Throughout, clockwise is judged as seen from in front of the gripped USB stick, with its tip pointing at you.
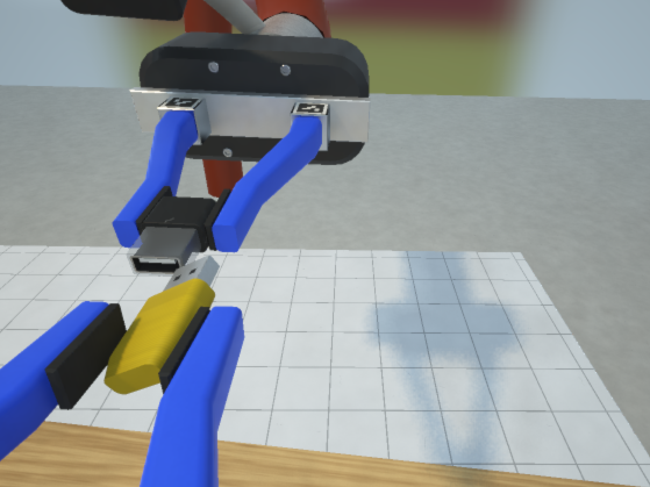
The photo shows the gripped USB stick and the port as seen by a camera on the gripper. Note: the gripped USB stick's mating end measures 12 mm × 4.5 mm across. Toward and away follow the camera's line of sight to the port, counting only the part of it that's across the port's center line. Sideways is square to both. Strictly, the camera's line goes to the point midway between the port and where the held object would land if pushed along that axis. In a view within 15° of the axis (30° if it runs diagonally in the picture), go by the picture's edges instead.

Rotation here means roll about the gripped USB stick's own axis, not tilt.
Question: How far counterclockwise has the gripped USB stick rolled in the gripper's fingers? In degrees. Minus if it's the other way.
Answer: -29
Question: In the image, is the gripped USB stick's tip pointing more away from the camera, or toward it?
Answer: Away
